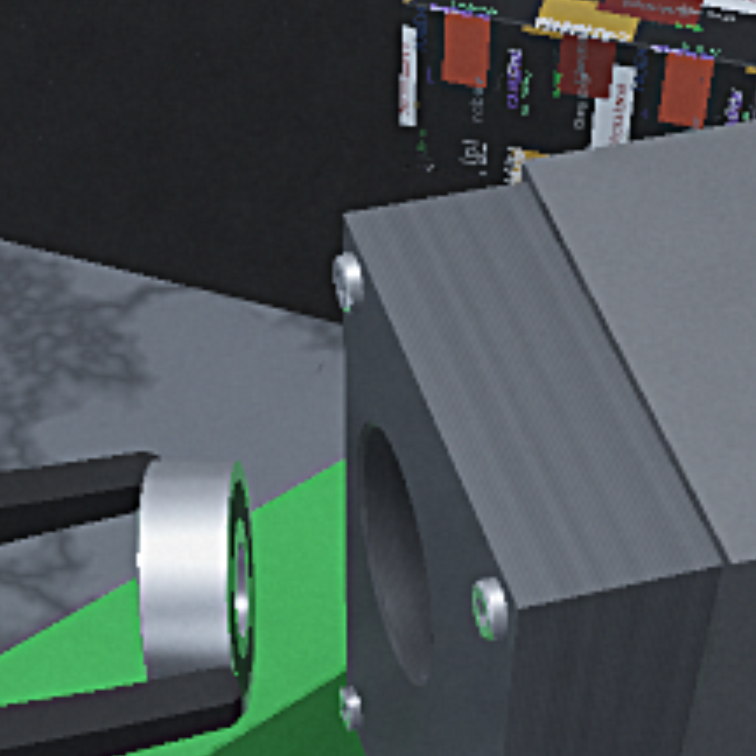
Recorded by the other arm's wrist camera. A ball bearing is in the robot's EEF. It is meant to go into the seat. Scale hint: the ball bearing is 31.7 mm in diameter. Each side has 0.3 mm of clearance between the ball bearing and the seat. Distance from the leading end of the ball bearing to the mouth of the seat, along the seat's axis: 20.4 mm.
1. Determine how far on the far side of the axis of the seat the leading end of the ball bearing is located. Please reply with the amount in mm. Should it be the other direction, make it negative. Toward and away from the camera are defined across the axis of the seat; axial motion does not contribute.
0.1

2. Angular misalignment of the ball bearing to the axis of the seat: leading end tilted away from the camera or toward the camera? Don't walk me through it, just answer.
Toward

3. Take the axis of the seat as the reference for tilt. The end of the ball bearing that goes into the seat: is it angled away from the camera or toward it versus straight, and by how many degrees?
Toward the camera, 15.2°

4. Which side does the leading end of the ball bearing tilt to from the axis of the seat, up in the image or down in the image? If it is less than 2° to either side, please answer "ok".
Down

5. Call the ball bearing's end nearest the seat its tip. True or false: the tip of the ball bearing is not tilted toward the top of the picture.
True

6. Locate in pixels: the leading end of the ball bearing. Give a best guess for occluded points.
[241, 589]

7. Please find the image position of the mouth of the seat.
[393, 556]

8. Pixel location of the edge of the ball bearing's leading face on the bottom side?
[245, 714]

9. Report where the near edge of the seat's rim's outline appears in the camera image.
[421, 550]

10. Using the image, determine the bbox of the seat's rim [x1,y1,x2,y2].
[358, 427, 431, 680]

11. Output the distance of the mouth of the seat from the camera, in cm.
26.9 cm

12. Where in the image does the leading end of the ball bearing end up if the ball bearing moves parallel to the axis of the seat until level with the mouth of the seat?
[393, 557]
